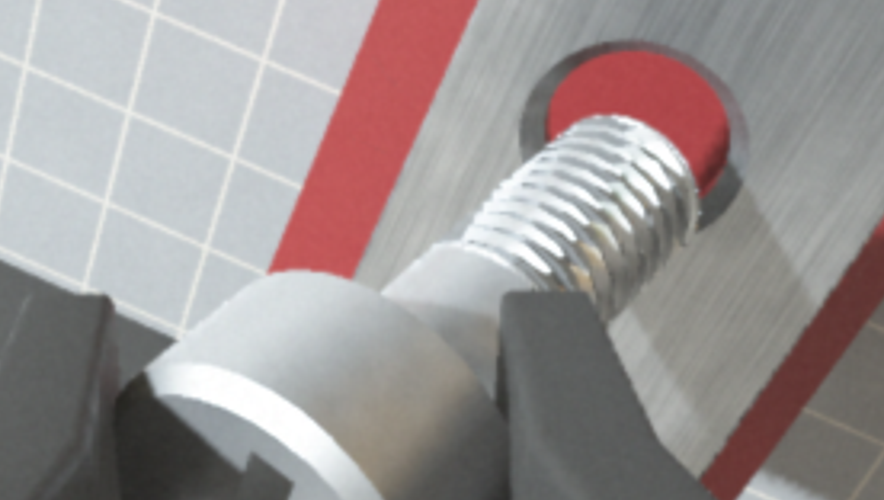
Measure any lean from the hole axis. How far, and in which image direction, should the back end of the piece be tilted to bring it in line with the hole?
17° to the right

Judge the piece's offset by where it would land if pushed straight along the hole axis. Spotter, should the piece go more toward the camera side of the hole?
Yes

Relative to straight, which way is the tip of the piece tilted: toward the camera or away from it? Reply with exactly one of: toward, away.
toward

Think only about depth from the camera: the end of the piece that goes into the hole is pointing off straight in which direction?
Toward the camera

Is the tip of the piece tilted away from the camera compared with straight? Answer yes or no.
no
